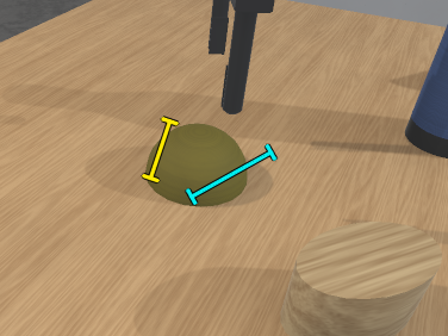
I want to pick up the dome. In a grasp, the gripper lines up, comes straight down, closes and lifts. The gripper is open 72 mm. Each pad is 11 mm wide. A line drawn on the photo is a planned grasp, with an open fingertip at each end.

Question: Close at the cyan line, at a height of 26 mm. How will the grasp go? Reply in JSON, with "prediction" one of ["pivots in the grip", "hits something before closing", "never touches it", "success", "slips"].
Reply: {"prediction": "never touches it"}
